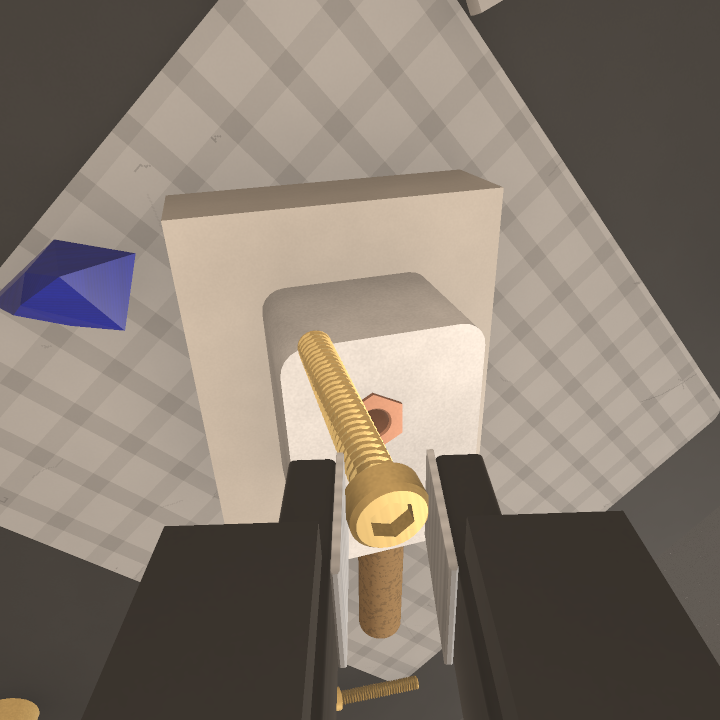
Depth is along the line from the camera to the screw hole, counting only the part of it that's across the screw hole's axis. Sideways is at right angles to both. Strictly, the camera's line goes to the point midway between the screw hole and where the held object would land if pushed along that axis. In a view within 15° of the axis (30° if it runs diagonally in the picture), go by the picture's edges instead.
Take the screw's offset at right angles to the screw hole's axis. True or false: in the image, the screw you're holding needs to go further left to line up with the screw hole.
False
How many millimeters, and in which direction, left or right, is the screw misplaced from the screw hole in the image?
5 mm, left
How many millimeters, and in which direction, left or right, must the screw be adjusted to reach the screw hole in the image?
5 mm, right
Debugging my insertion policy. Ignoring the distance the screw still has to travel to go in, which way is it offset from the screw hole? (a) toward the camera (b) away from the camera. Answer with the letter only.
a
